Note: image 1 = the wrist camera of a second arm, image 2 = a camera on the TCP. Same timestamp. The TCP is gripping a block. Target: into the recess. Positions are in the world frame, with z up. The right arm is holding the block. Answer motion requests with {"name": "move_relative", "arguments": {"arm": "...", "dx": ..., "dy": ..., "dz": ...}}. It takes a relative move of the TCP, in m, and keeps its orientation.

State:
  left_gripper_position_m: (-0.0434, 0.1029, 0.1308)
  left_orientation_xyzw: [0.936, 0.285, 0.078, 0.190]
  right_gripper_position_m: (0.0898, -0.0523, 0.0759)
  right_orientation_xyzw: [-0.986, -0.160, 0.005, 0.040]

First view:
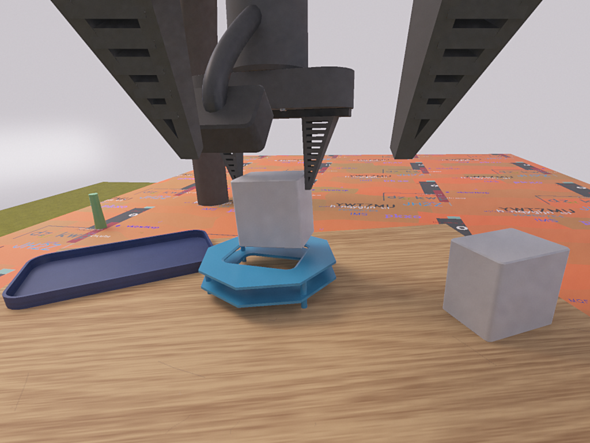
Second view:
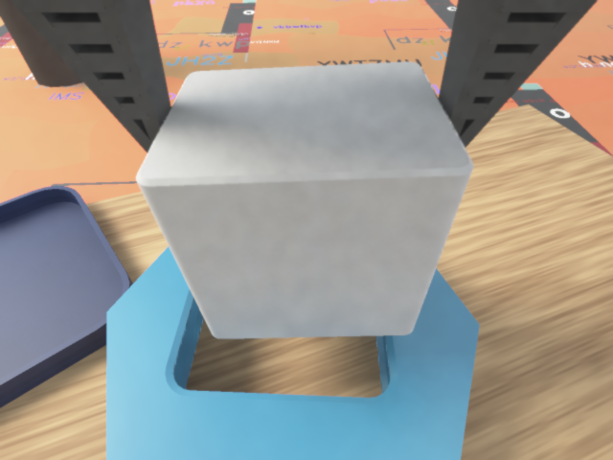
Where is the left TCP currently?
(-0.0434, 0.1029, 0.1308)
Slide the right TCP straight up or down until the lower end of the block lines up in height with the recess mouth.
{"name": "move_relative", "arguments": {"arm": "right", "dx": 0.0000, "dy": 0.0000, "dz": -0.0115}}
